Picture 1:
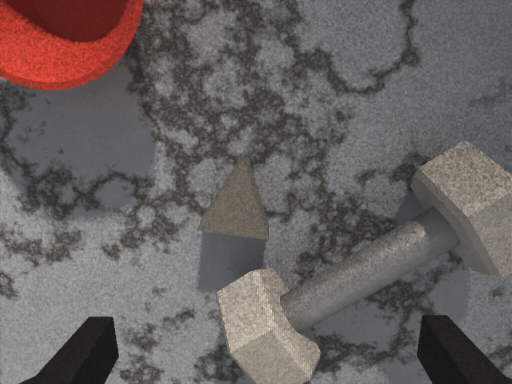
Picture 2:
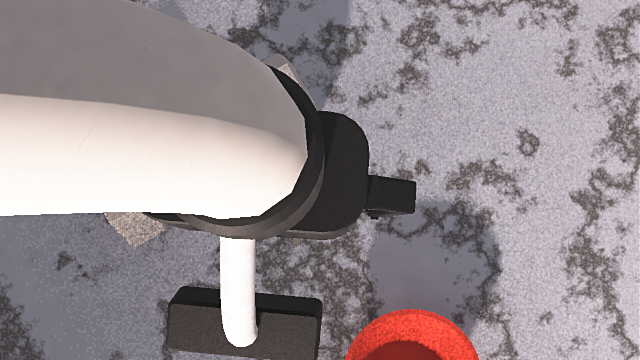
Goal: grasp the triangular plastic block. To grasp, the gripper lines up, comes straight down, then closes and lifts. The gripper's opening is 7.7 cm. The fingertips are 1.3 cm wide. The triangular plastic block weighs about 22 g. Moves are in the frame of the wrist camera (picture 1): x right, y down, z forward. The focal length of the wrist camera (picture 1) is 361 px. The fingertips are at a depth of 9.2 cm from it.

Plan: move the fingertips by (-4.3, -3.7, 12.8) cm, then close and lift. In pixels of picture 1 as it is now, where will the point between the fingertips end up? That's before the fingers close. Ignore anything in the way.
(189, 191)

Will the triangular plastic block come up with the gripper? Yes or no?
No

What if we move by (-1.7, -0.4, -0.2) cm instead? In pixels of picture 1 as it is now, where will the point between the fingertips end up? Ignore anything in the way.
(196, 322)

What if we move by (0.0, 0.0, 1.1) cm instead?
(265, 320)

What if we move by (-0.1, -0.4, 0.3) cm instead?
(262, 318)

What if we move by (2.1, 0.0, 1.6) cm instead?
(334, 315)

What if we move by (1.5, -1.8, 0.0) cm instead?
(323, 267)

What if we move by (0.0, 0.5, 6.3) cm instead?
(262, 289)

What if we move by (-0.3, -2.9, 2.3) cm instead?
(254, 217)
